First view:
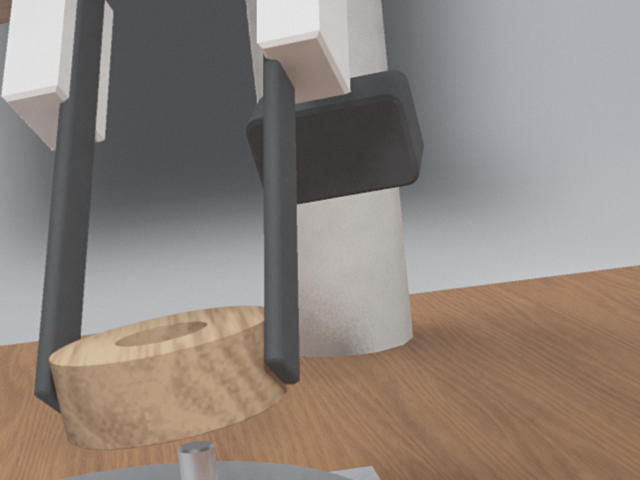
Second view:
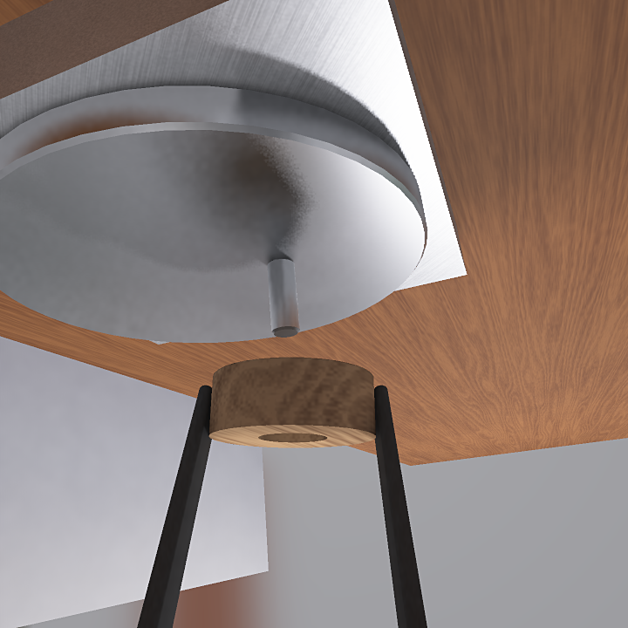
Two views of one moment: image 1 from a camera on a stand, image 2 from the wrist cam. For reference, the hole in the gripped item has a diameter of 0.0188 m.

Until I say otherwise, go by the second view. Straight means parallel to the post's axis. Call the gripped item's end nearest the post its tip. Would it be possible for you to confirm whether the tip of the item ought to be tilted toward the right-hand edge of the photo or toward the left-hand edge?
It ought to be tilted toward the left-hand edge.

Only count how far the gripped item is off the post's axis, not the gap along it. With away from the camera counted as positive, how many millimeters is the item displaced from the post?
10.5 mm

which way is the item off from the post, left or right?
right

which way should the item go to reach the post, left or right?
left
